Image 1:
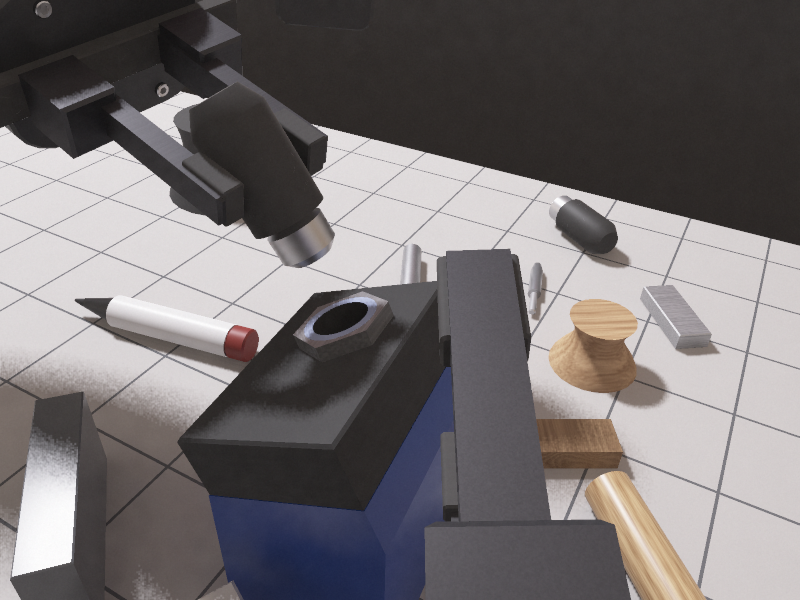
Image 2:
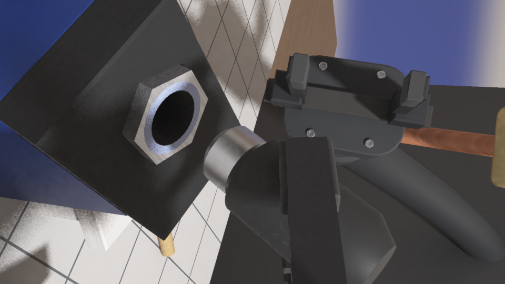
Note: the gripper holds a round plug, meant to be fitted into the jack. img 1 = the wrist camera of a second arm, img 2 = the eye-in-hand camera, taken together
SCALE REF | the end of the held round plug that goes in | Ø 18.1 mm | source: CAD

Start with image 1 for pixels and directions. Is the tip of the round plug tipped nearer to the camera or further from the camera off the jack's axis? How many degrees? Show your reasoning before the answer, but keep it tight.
If it were straight, the round plug would be seen about 71° from end-on
It's seen about 74° from end-on
Its back end leans 74 - 71 = 3° further from the camera, so its tip points nearer to the camera
Answer: 3° nearer

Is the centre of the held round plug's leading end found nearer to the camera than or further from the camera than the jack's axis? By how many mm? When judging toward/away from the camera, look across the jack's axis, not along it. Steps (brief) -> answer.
Image 1: tip at (313, 256), jack at (340, 318)
Image 2: tip at (221, 147), jack at (173, 118)
Let g be the gap along the axis, d the offset away from image 1's camera, and s the offset to the right in image 1
s ≈ 0.1 mm
In image 1 it looks 20.4 mm out along the axis: 0.91 g + 0.42 d = 20.4
In image 2 it looks 15.5 mm out along the axis: 0.8 g - 0.54 d - 0.24 s = 15.5
Solving: g = 21.2 mm, d = 2.7 mm
Answer: 2.7 mm further

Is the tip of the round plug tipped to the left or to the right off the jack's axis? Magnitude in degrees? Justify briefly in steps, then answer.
Tip at (313, 256)
50 mm back along its center line: (219, 105)
If it were straight, that would be at (242, 94)
The difference has a component of 25.7 px to the left
At about 3.71 px/mm, that's 25.7 / 3.71 = 6.9 mm
Its back end leans asin(6.9 / 50) = 8° that way, so its tip points to the right
Answer: 8° right

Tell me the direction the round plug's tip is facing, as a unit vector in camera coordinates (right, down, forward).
[0.47, 0.80, 0.38]

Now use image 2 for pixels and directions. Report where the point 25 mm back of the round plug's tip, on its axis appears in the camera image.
(286, 200)

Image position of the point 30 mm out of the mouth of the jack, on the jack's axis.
(250, 159)

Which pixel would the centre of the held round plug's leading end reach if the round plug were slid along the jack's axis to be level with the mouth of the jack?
(167, 118)

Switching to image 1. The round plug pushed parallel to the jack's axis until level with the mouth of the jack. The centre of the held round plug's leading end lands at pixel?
(339, 314)

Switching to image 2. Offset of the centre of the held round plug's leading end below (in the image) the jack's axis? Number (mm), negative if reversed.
1.0

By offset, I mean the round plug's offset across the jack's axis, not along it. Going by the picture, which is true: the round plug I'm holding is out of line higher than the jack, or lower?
lower
